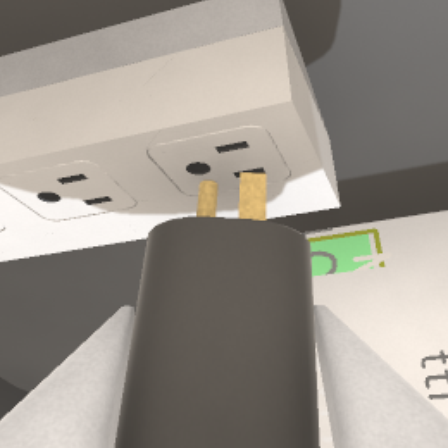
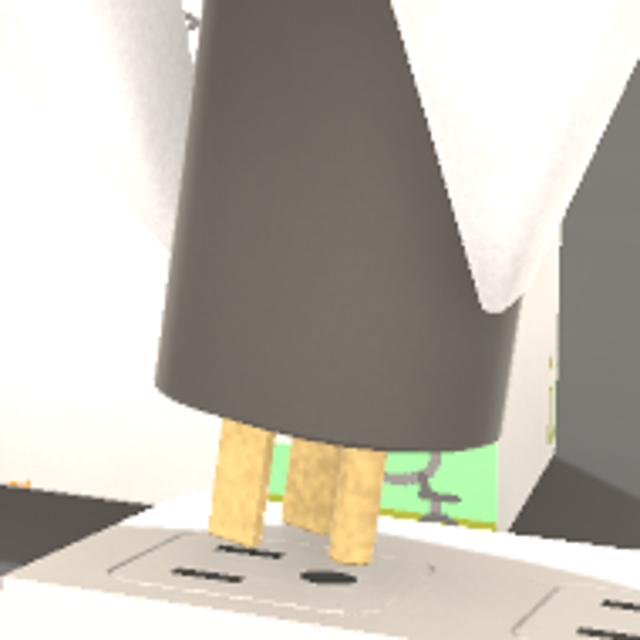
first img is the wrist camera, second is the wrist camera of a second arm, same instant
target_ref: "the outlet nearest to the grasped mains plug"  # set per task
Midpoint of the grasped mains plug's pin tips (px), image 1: (232, 184)
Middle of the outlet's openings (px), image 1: (220, 164)
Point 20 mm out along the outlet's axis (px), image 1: (221, 247)
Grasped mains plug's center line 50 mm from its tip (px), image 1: (218, 431)
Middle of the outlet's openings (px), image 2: (275, 570)
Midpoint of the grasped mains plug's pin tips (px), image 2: (306, 547)
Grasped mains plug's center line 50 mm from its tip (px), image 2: (370, 89)
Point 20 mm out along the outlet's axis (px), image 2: (287, 381)
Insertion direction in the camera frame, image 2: [-0.06, 0.99, 0.11]
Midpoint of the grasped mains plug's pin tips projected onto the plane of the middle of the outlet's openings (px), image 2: (306, 553)
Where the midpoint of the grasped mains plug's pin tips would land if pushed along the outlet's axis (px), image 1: (232, 181)
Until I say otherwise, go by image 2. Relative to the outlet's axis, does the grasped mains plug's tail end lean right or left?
Right
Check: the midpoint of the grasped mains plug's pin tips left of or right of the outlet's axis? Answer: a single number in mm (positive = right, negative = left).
+3.2
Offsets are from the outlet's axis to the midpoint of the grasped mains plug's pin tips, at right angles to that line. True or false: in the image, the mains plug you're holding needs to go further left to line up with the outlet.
True
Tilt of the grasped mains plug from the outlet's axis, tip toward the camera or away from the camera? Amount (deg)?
Away, 1°
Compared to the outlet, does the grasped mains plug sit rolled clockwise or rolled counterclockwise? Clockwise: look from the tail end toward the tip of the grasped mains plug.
Clockwise
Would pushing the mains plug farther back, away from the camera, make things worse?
Yes
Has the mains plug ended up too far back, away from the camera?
Yes
